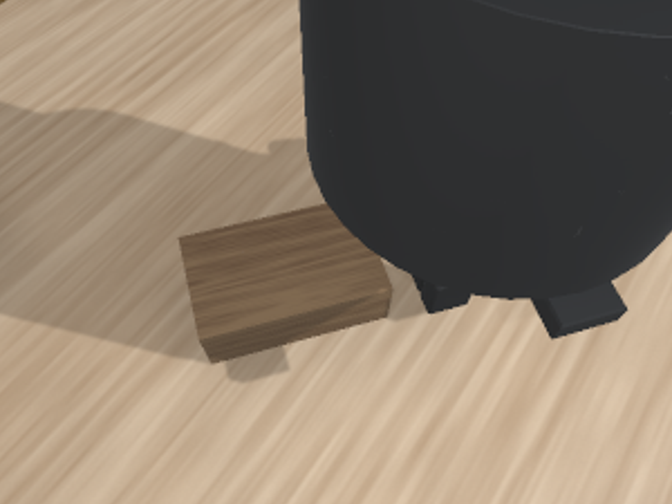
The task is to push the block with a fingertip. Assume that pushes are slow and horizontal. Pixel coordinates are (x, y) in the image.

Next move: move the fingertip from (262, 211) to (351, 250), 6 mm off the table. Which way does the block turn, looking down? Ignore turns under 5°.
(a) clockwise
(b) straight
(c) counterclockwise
a
